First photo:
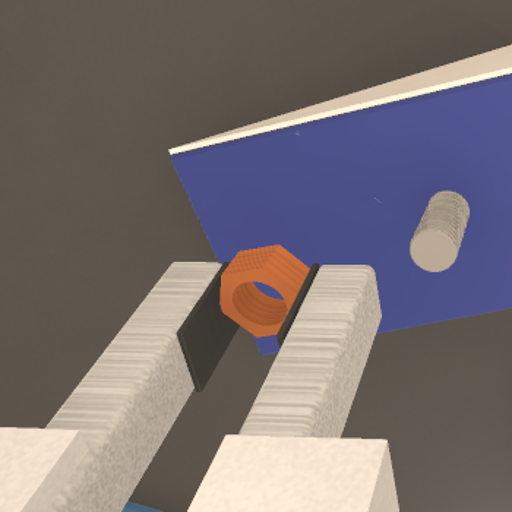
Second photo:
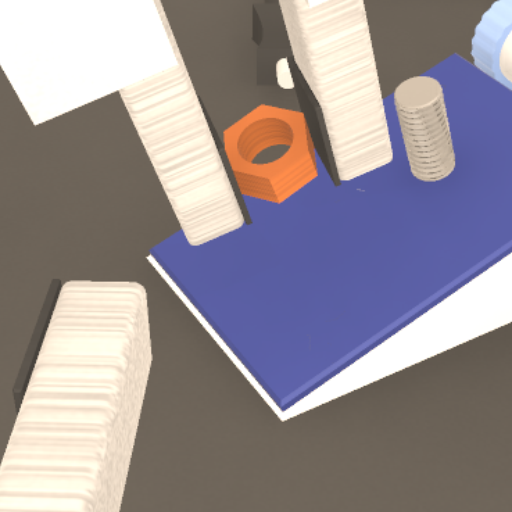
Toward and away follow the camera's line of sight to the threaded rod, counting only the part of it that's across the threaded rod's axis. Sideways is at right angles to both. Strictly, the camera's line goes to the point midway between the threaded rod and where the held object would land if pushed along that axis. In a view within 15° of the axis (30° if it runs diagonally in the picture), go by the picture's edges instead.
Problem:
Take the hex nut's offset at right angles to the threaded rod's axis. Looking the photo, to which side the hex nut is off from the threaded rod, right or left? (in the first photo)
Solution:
Left
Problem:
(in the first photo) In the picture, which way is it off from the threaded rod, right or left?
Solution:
left
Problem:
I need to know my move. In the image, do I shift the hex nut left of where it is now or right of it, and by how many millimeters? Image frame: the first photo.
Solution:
Right of it, 20 mm
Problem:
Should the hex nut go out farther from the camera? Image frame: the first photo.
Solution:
No
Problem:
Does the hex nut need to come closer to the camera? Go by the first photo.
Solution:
Yes.
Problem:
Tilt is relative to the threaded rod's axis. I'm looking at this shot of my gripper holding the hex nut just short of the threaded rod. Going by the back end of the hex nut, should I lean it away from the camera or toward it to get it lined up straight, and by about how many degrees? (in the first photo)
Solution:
Toward the camera, 9°
